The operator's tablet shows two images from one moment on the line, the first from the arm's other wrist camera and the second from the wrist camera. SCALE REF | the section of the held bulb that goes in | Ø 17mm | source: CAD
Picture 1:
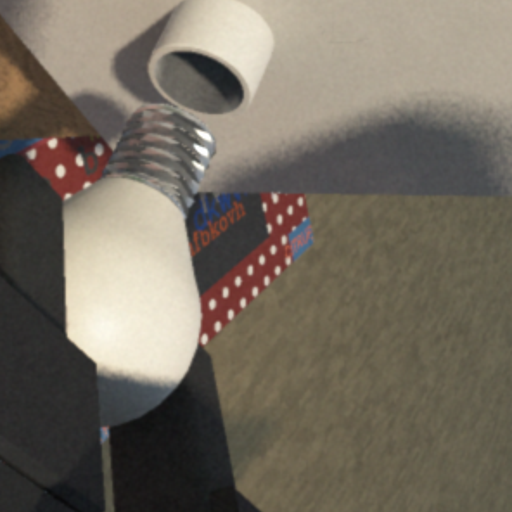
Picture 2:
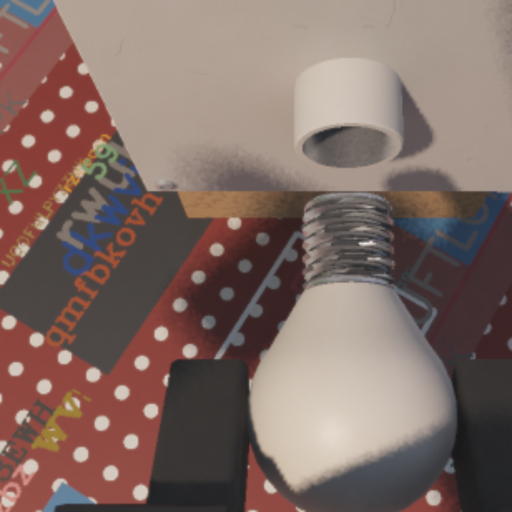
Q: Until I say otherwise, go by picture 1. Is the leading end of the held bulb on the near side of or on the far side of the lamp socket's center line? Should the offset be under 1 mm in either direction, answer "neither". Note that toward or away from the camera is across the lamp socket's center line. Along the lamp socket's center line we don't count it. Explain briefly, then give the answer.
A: Picture 1: leading end at [173, 131], lamp socket at [198, 83]
Picture 2: leading end at [347, 207], lamp socket at [348, 148]
Let g be the gap along the axis, d the offset away from picture 1's camera, and s the offset to the right in picture 1
s ≈ -0.3 mm
In picture 1 it looks 9.6 mm out along the axis: 0.81 g + 0.59 d = 9.6
In picture 2 it looks -0.4 mm across the axis (right is positive): 0.67 d + 0.75 s = -0.4
Solving: g = 12.0 mm, d = -0.3 mm
So: neither
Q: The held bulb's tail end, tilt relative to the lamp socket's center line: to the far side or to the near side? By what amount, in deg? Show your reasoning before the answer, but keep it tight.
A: Leading end at [173, 131]
30 mm back along its center line: [108, 269]
If it were straight, that would be at [108, 269]
The difference has a component of 0.0 px to the far side
At about 2.2 px/mm, that's 0.0 / 2.2 = 0.0 mm
Its tail end leans asin(0.0 / 30) = 0° that way
So: 0°
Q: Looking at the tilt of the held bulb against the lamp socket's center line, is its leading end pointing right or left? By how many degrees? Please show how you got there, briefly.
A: Leading end at [173, 131]
30 mm back along its center line: [108, 269]
If it were straight, that would be at [108, 269]
The difference has a component of 0.0 px right
At about 6.03 px/mm, that's 0.0 / 6.03 = 0.0 mm
Its tail end leans asin(0.0 / 30) = 0° that way
So: 0°
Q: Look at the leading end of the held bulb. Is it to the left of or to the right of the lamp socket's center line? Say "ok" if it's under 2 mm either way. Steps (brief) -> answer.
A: Leading end at [173, 131], lamp socket at [198, 83]
Gap along the axis ≈ 12.1 mm
Pushed straight in, it lands at [197, 82]
Its miss has a component of 1.5 px left
Scale that way ≈ 5.32 px/mm
Offset = 1.5 / 5.32 = 0.3 mm
So: ok
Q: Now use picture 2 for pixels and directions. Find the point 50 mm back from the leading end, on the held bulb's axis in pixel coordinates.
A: [352, 484]
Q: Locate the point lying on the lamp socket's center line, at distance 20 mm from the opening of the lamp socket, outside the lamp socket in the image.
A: [350, 247]
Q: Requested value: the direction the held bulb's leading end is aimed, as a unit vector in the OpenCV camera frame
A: [0.00, -0.96, 0.28]
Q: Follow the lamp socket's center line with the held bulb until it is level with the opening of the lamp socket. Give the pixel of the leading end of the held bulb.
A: [346, 148]
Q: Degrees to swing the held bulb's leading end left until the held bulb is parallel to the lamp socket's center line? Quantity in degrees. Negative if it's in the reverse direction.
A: 0
